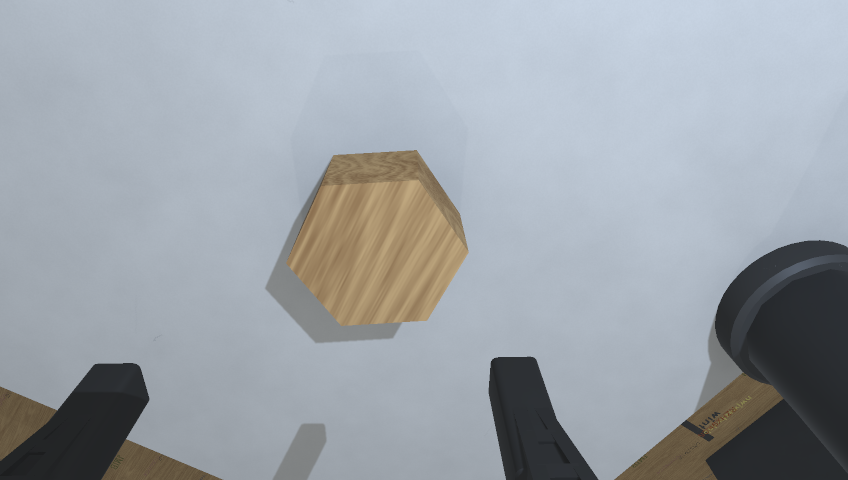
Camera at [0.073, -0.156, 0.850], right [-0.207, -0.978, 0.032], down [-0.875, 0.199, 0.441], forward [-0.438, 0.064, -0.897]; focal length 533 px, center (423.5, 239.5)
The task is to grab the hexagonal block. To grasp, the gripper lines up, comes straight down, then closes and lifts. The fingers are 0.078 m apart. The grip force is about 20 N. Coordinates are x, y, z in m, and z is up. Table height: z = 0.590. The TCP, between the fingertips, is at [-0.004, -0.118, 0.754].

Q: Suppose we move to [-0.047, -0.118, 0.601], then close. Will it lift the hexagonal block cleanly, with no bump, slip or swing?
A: No
